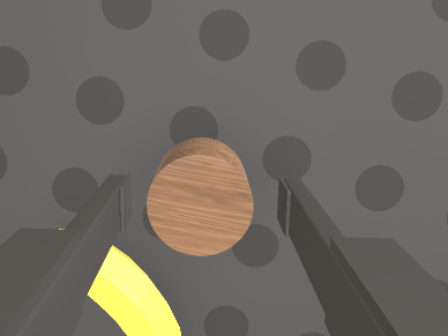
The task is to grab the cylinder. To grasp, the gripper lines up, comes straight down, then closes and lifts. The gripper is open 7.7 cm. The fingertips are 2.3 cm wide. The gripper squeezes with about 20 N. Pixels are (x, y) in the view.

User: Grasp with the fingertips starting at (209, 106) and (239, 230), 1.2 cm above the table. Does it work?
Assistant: Yes
